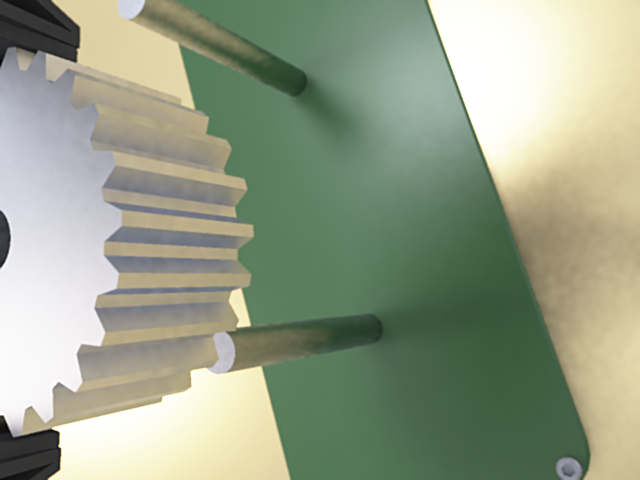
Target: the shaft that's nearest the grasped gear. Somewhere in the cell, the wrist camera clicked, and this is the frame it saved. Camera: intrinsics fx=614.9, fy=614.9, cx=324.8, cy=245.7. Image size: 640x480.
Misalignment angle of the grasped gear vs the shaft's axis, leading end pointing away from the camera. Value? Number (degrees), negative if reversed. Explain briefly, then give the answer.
If it were straight, the grasped gear would be seen about 48° from end-on
It's seen about 50° from end-on
Its rear end leans 50 - 48 = 2° farther from the camera, so its leading end points closer to the camera
Final answer: -2
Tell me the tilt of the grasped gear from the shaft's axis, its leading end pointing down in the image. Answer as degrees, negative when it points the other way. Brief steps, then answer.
Leading end at (131, 247)
10 mm back along its center line: (74, 244)
If it were straight, that would be at (75, 244)
The difference has a component of 0.4 px down in the image
At about 7.09 px/mm, that's 0.4 / 7.09 = 0.1 mm
Its rear end leans asin(0.1 / 10) = 1° that way, so its leading end points up in the image
Final answer: -1
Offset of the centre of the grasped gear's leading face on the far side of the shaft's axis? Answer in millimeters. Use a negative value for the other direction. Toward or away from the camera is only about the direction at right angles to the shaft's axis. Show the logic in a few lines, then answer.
Leading end at (131, 247), shaft at (217, 351)
Gap along the axis ≈ 17.6 mm
Pushed straight on, it lands at (207, 252)
Its miss has a component of 6.9 px farther from the camera
Scale that way ≈ 4.36 px/mm
Offset = 6.9 / 4.36 = 1.6 mm
Final answer: +1.6
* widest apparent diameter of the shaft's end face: 46 px
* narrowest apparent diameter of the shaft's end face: 35 px
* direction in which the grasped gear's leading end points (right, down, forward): [0.53, 0.04, 0.85]
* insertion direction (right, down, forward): [0.50, 0.05, 0.86]
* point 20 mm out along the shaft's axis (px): (128, 365)
